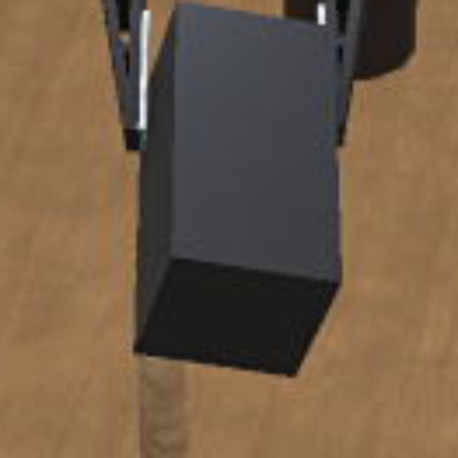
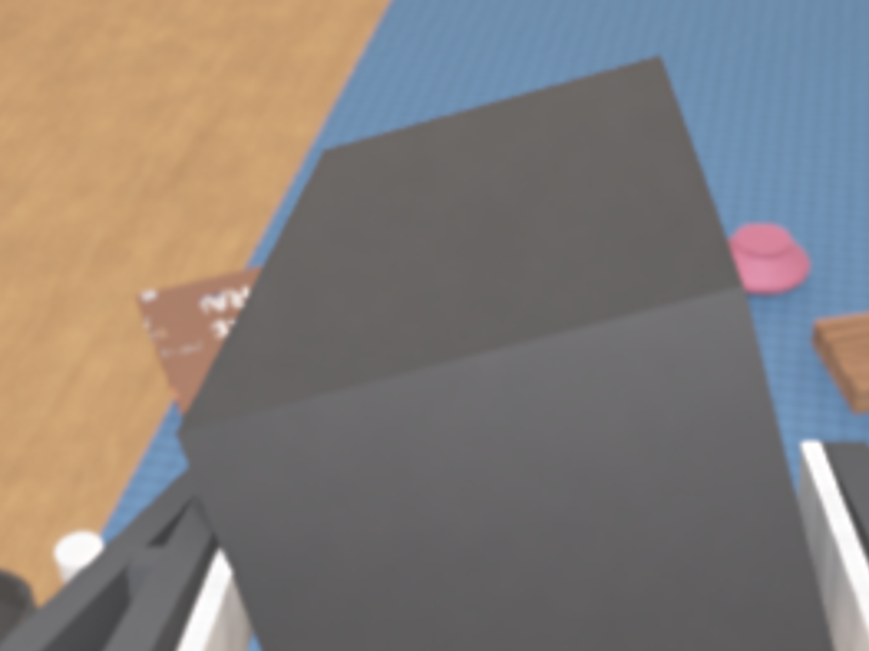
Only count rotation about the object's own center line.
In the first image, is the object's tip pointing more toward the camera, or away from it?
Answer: Toward
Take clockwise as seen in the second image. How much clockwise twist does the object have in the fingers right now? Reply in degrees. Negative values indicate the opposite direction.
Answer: -15.8
